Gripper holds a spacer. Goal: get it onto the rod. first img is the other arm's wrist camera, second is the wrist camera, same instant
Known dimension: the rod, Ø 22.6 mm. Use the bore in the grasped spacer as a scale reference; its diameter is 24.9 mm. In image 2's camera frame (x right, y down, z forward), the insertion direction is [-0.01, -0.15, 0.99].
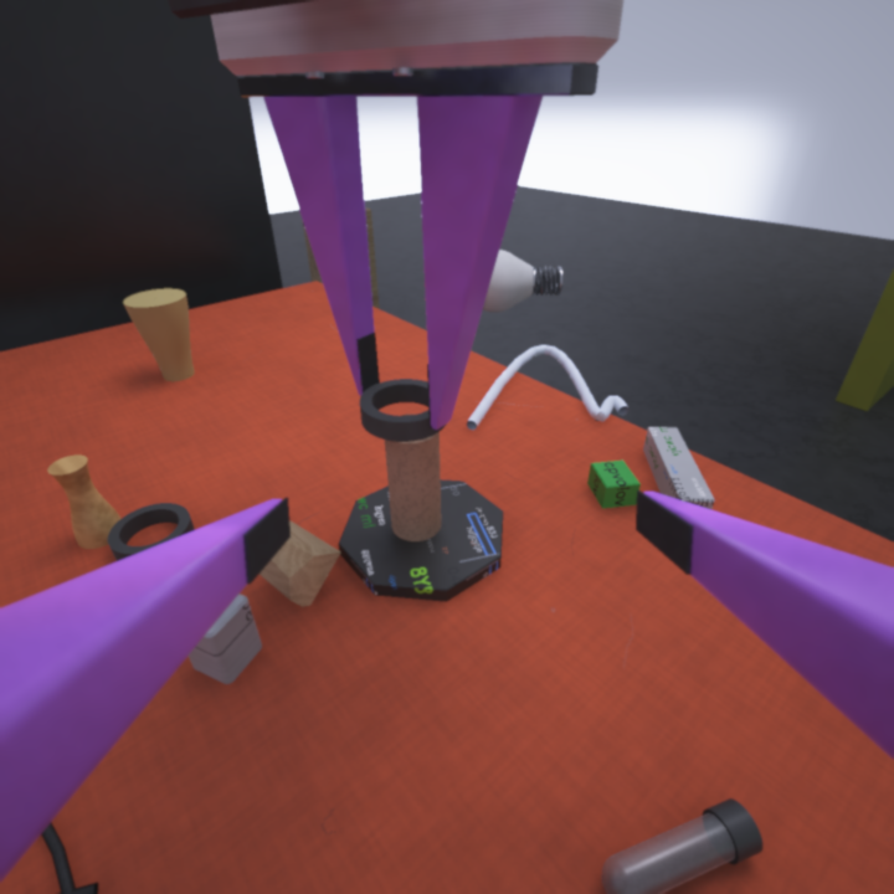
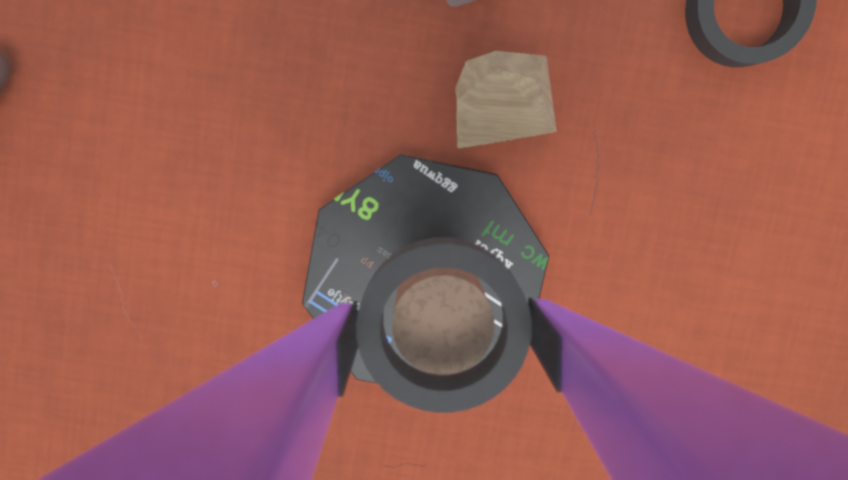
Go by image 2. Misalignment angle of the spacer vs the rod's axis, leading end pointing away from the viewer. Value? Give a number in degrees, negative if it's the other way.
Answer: 0
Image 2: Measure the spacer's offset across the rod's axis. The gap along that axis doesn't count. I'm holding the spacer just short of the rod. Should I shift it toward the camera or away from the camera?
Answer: I should shift it away from the camera.
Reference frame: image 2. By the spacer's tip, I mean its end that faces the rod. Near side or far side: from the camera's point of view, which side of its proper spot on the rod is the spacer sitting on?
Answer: Near side
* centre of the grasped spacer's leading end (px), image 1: x=404, y=418
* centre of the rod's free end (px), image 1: x=411, y=428
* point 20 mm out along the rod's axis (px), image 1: x=408, y=383
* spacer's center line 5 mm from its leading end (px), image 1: x=404, y=407
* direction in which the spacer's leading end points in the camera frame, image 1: [-0.01, 0.83, 0.55]
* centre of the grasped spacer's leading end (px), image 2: x=442, y=317
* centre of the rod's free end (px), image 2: x=443, y=325
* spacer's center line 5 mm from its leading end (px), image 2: x=443, y=324
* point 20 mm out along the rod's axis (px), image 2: x=447, y=357
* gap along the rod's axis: 6.4 mm
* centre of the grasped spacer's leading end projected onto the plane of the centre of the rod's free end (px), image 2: x=441, y=309
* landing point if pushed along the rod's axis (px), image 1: x=405, y=432
